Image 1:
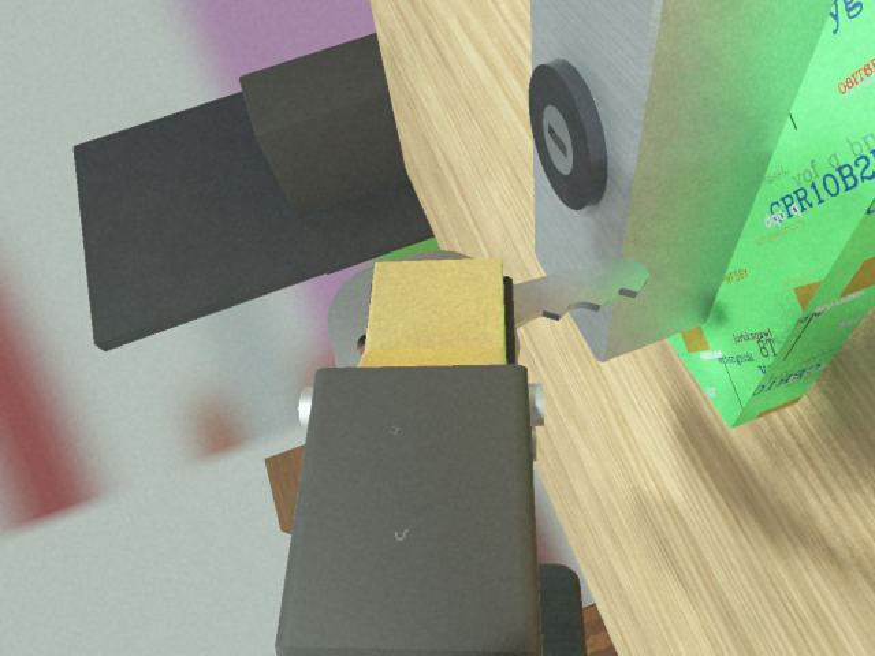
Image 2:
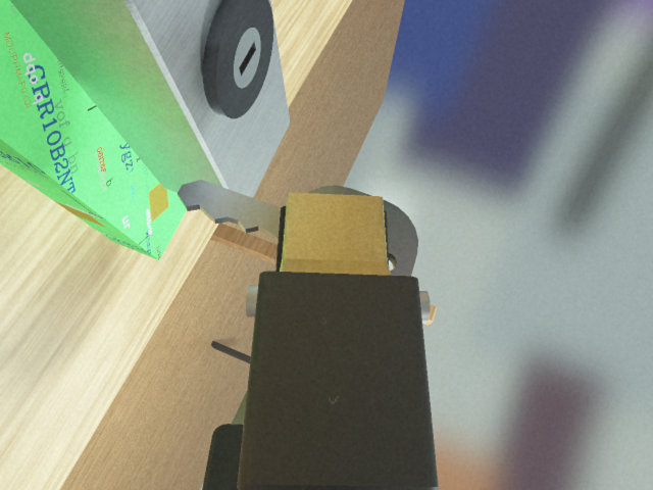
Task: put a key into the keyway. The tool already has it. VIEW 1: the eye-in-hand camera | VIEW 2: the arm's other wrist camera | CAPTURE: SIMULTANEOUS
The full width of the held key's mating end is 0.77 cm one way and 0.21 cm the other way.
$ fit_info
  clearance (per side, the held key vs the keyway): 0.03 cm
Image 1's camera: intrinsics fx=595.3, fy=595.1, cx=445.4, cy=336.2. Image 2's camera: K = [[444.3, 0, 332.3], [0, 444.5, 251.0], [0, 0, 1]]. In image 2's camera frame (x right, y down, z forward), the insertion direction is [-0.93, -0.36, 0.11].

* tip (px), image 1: (645, 273)
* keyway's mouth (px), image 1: (557, 140)
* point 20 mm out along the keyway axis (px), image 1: (462, 173)
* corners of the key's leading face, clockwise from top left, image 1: (643, 264), (649, 275), (646, 282), (640, 271)
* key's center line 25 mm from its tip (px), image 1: (499, 313)
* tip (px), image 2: (180, 191)
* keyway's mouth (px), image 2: (247, 58)
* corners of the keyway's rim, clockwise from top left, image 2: (254, 40), (256, 49), (241, 76), (238, 68)
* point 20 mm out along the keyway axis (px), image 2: (326, 85)
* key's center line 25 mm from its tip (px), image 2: (291, 230)
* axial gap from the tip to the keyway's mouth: 1.6 mm
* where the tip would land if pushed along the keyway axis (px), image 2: (173, 189)
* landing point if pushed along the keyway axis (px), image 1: (653, 270)
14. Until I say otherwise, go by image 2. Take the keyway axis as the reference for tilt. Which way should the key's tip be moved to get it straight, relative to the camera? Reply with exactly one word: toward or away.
away
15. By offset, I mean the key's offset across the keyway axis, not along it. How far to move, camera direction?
16.6 mm away from the camera.
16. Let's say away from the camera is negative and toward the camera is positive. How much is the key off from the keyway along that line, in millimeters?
+16.6 mm
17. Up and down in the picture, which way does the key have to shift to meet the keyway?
Up
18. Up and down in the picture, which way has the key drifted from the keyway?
Down
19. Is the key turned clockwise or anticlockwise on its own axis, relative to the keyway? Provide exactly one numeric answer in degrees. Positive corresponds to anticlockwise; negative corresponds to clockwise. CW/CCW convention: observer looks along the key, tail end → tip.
-8
